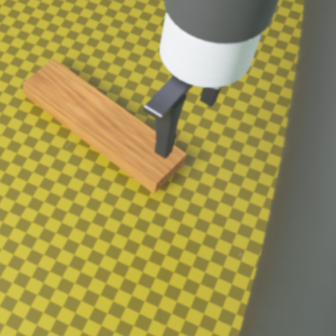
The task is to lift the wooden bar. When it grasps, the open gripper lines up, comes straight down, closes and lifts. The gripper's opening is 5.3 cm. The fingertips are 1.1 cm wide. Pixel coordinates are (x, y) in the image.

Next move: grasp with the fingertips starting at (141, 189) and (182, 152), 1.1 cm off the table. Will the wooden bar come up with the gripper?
Yes
